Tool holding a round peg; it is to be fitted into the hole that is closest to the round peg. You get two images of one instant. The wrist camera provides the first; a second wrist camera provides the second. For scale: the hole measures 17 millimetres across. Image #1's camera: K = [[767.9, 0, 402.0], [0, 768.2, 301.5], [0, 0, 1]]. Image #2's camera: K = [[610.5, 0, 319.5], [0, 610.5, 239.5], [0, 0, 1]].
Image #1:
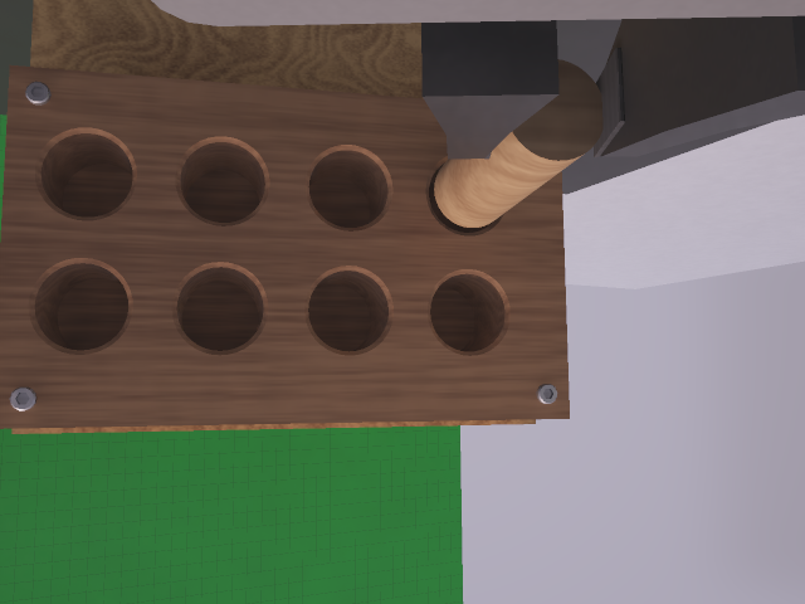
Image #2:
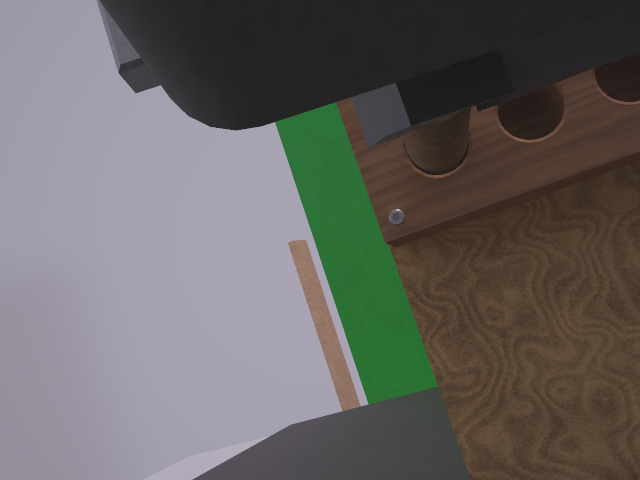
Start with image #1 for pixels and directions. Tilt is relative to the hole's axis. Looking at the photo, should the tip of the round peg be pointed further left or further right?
It should be pointed further left.
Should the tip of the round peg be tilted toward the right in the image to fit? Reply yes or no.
no
